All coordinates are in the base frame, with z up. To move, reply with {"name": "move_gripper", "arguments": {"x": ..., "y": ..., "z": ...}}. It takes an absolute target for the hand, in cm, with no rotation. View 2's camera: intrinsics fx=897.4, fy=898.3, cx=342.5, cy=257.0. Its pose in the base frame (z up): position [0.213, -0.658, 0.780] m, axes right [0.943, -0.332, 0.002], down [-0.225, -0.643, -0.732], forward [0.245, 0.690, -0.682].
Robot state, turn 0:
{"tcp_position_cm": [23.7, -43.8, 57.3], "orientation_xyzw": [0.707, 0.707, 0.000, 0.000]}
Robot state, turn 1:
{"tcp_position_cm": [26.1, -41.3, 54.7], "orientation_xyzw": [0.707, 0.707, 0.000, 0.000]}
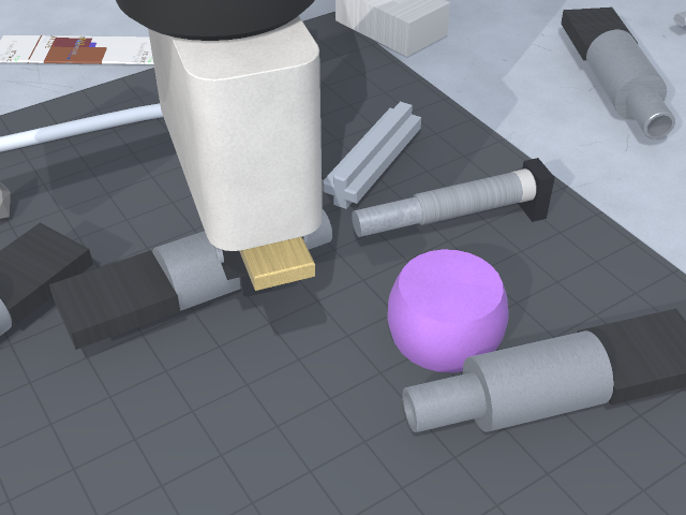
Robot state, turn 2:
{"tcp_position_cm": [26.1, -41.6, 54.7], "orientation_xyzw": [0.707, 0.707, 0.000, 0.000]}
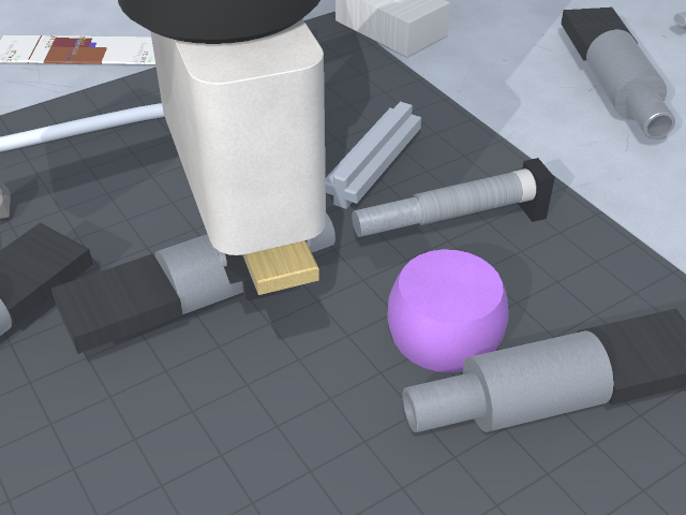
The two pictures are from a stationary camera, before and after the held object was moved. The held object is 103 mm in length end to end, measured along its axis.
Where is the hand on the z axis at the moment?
54.7
